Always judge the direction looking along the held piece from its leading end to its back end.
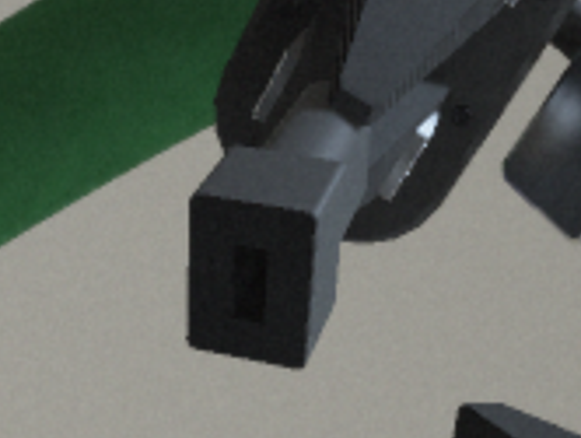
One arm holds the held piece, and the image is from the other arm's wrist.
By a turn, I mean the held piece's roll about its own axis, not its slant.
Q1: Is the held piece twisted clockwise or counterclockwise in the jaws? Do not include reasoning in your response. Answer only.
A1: Counterclockwise

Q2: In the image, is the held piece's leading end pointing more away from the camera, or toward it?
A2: Toward

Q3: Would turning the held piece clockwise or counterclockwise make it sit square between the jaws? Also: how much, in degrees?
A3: Clockwise, 25.0°
